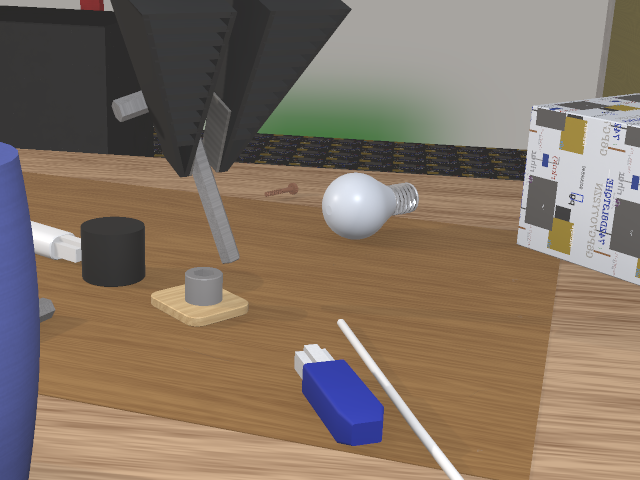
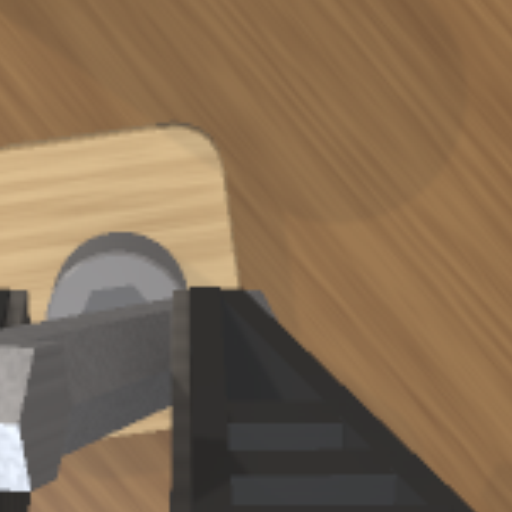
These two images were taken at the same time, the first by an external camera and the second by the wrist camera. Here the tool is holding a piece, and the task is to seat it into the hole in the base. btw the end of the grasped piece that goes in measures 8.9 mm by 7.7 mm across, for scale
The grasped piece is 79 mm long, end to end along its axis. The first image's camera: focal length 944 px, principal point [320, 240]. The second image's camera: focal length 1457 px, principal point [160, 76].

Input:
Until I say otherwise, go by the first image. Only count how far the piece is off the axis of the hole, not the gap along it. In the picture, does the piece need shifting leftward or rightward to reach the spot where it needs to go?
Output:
It needs shifting leftward.

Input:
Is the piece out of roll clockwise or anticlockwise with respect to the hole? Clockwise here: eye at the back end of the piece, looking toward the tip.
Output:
Clockwise

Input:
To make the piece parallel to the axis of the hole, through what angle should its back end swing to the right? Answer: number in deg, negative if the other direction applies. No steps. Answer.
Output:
18

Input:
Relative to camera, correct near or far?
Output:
Near

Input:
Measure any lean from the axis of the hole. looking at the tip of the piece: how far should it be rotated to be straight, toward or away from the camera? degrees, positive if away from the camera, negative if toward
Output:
+2°

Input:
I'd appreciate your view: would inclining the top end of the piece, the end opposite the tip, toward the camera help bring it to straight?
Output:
Yes
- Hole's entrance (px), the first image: [203, 272]
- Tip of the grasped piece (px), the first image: [231, 260]
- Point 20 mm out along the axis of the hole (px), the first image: [204, 227]
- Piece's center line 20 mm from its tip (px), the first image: [216, 216]
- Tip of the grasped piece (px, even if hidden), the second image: [241, 326]
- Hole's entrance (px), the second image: [117, 324]
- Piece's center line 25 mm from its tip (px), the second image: [184, 344]
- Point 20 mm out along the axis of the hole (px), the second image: [111, 377]
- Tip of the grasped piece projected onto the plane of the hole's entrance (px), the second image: [239, 318]
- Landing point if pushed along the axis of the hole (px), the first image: [231, 267]

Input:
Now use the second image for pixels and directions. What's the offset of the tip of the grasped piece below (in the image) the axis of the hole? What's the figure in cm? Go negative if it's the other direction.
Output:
-0.06
